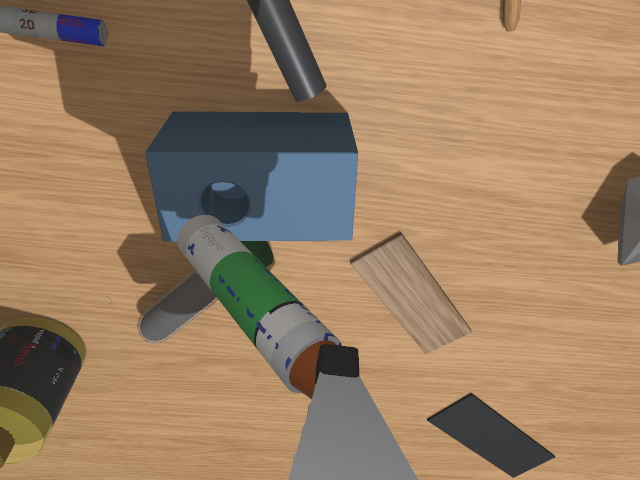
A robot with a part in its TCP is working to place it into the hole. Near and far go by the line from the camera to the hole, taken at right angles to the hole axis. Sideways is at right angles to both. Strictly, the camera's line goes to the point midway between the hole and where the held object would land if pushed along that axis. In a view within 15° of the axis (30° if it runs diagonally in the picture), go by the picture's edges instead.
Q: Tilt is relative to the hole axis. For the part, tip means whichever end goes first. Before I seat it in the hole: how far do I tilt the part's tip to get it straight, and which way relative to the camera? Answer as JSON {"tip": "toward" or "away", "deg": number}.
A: {"tip": "toward", "deg": 14}

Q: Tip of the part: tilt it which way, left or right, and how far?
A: 29° to the right

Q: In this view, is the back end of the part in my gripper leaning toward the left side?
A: No

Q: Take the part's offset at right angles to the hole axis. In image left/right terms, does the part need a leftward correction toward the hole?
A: No

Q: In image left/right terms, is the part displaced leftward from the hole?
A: Yes
